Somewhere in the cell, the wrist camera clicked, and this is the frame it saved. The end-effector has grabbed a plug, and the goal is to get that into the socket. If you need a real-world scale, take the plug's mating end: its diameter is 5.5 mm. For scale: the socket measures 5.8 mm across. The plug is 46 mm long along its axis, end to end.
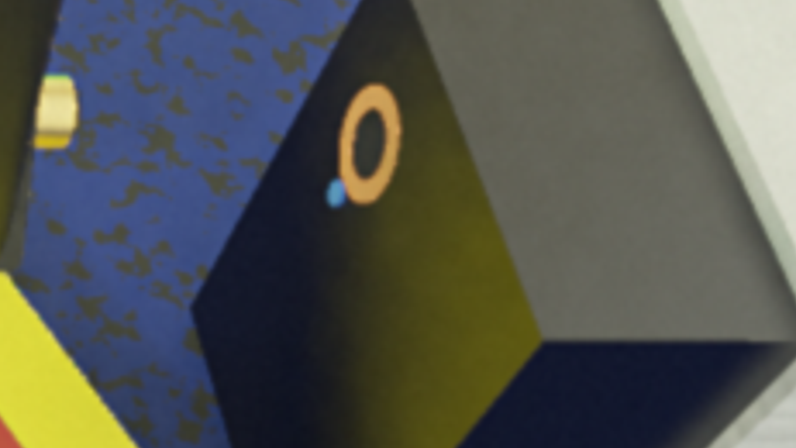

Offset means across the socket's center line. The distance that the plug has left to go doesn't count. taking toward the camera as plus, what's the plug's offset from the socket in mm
-1.1 mm

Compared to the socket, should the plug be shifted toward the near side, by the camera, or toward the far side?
Toward the near side, 1.1 mm.

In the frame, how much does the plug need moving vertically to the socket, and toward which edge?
1.7 mm, toward the bottom edge
